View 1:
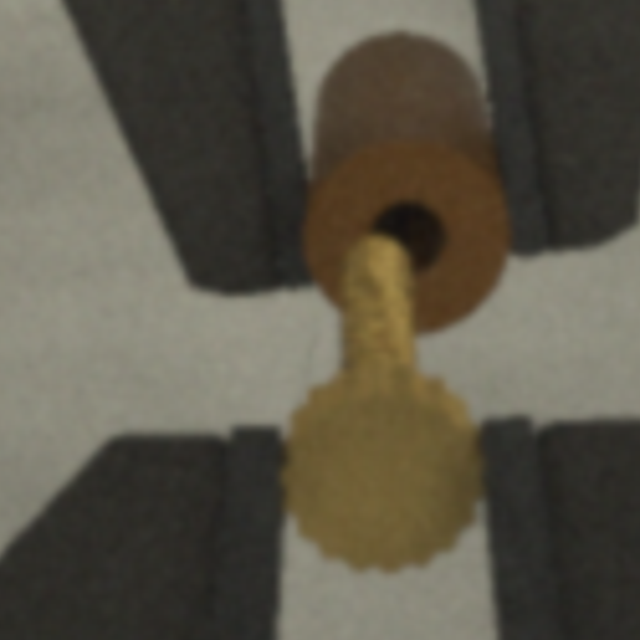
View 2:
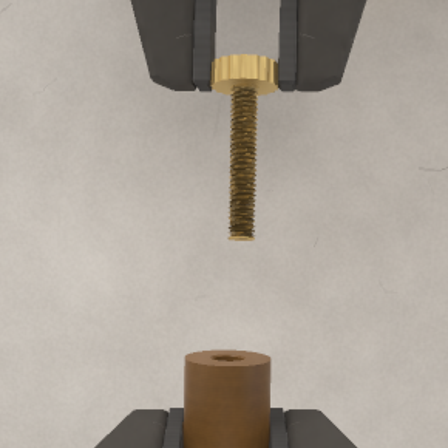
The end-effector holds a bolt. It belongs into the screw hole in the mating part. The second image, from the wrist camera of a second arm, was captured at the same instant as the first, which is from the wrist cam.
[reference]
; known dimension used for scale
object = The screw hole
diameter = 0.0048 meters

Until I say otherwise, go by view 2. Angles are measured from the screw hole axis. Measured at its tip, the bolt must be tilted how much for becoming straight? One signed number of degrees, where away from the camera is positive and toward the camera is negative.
+6°
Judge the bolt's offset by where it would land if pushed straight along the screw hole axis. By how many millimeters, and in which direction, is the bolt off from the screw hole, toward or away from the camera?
4.0 mm toward the camera
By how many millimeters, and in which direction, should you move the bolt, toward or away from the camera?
4.0 mm away from the camera
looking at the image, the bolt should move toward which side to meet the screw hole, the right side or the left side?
the left side
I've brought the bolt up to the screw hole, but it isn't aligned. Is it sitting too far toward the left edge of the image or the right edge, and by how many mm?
The right edge, 1.6 mm
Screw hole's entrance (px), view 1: (407, 239)
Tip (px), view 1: (374, 268)
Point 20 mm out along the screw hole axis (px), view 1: (413, 345)
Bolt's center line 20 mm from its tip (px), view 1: (381, 436)
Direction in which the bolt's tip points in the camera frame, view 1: [-0.01, -0.34, 0.94]
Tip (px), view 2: (241, 239)
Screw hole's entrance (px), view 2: (227, 357)
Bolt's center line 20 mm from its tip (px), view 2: (244, 98)
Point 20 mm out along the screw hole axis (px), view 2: (230, 222)
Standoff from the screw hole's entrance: 17.7 mm
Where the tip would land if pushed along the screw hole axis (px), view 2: (238, 363)
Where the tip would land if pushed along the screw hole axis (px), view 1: (373, 182)
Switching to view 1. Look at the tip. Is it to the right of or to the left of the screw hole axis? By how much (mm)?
Left, 2.0 mm
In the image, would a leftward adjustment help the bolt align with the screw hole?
No
